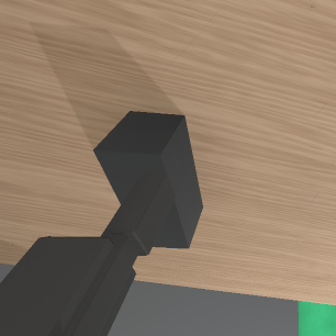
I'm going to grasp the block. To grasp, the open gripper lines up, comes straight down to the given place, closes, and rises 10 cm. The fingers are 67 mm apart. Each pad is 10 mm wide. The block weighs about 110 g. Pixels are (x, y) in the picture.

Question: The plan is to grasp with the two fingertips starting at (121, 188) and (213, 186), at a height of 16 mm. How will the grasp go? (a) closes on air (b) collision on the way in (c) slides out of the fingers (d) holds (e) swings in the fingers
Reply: d
